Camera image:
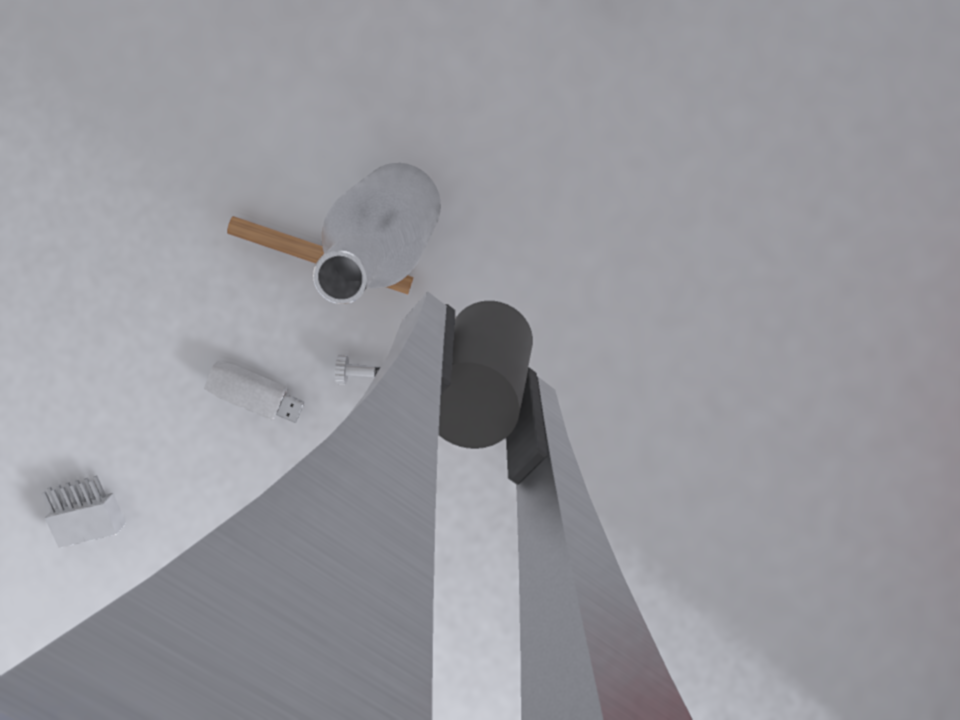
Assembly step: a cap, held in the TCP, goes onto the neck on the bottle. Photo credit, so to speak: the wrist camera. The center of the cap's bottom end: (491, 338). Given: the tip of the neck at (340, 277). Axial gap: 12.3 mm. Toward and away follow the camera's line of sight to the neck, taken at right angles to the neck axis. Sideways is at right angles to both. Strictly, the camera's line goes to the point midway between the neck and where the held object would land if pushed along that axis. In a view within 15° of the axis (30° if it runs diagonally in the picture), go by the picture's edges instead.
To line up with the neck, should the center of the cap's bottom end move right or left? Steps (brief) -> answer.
Leading end at (491, 338), neck at (340, 277)
Gap along the axis ≈ 12.3 mm
Pushed straight on, it lands at (492, 321)
Its miss has a component of 157.6 px right
Scale that way ≈ 4.91 px/mm
Offset = 157.6 / 4.91 = 32.1 mm
=> Left

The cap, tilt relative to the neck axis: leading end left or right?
Right

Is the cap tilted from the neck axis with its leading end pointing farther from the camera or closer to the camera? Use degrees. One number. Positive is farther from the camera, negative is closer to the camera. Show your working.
If it were straight, the cap would be seen about 17° from end-on
It's seen about 25° from end-on
Its rear end leans 25 - 17 = 8° farther from the camera, so its leading end points closer to the camera
=> -8
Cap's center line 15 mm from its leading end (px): (481, 372)
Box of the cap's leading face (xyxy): [450, 300, 532, 376]
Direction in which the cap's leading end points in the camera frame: [0.14, -0.42, 0.90]
